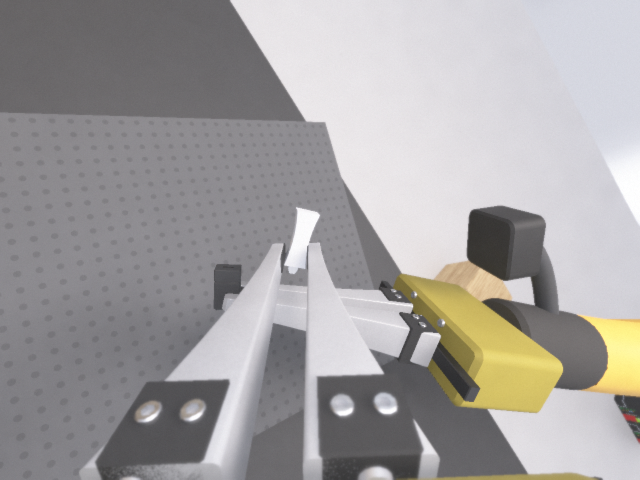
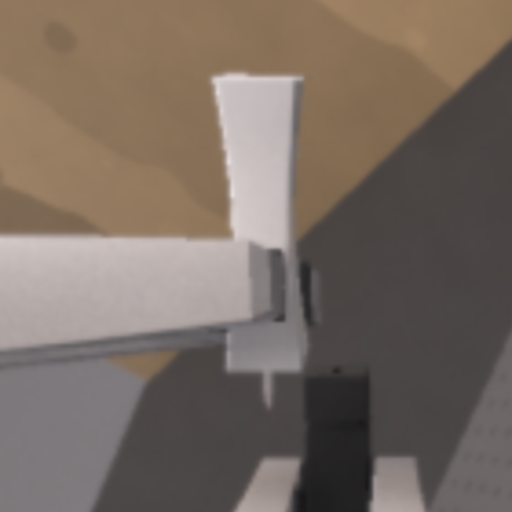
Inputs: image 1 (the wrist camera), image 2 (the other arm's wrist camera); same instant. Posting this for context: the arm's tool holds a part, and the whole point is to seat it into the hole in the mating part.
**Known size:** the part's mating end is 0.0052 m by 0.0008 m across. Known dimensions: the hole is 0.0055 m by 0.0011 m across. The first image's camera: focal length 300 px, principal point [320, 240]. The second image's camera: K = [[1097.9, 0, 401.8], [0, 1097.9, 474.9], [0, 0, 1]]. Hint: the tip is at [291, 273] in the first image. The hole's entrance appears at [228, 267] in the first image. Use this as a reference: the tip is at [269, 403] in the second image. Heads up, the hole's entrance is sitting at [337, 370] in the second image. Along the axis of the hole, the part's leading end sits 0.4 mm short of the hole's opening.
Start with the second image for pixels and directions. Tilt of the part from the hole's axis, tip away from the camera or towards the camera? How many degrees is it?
9° away
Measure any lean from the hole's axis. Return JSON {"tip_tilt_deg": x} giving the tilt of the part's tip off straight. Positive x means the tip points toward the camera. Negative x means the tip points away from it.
{"tip_tilt_deg": -9}
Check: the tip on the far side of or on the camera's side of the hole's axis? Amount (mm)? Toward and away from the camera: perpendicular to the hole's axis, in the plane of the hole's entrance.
32.6 mm to the camera's side
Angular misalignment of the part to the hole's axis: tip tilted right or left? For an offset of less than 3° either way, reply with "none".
none
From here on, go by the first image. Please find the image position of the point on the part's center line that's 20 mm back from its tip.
[300, 238]
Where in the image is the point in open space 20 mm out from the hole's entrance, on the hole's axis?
[229, 231]
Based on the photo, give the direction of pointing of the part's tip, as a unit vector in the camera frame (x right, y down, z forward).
[-0.26, 0.94, 0.23]
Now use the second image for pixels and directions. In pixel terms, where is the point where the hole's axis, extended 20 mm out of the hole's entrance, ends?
[333, 226]
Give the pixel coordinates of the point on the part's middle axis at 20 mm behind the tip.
[265, 223]
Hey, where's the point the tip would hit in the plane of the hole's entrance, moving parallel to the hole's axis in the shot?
[270, 406]
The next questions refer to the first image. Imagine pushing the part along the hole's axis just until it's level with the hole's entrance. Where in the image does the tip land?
[291, 274]
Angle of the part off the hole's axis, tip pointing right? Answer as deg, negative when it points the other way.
-8
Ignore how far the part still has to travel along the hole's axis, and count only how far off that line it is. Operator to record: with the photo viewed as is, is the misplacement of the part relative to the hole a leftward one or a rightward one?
Rightward
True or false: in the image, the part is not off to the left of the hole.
True
